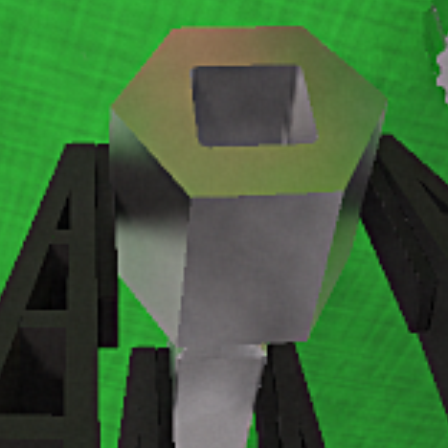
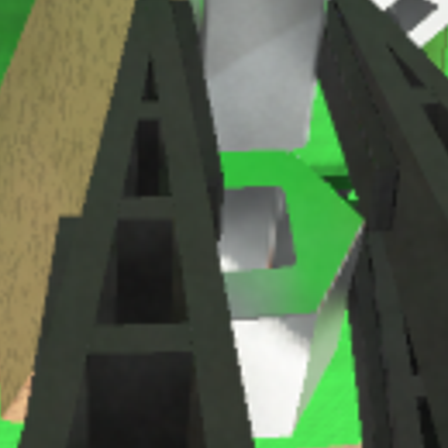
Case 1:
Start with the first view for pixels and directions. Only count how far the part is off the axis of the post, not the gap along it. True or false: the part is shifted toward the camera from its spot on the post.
True
